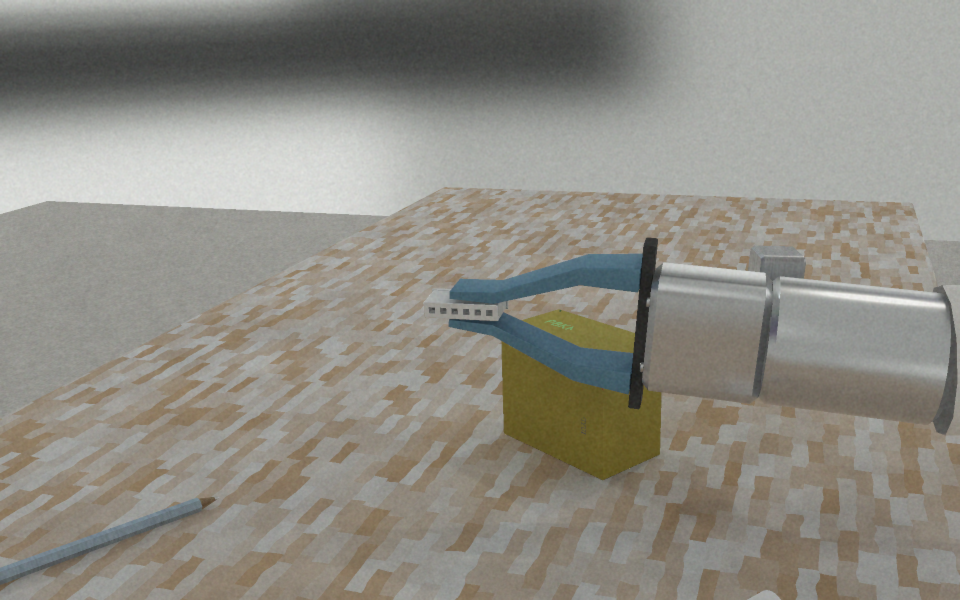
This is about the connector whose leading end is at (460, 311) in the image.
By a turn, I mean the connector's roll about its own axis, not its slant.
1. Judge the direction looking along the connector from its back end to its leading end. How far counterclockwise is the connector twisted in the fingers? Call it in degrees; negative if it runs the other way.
-4.4
